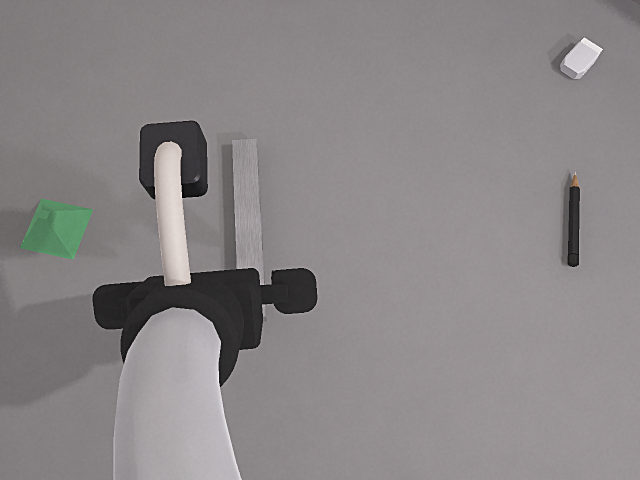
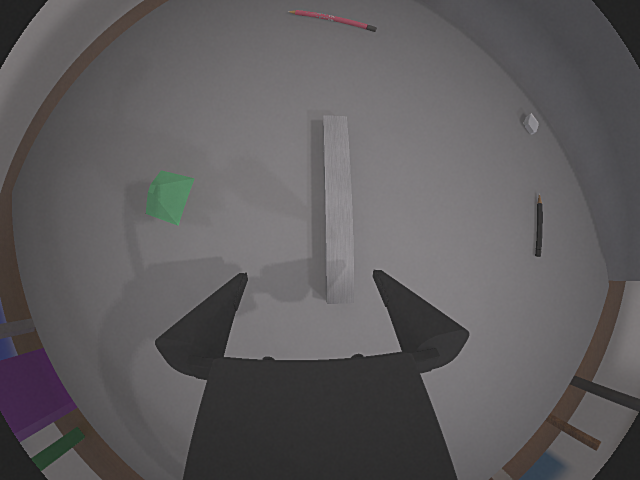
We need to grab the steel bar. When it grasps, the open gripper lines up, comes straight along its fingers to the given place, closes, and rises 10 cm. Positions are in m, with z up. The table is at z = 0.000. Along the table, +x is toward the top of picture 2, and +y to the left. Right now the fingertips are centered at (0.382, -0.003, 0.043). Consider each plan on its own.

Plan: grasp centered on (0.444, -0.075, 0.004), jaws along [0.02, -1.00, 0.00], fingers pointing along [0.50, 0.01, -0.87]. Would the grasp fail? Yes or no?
Yes

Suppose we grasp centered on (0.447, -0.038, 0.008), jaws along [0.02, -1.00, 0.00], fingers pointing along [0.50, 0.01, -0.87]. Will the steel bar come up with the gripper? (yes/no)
yes

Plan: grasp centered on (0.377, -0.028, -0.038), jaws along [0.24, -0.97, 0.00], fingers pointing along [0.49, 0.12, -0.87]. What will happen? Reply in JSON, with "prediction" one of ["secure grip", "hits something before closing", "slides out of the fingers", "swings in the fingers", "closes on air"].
{"prediction": "hits something before closing"}
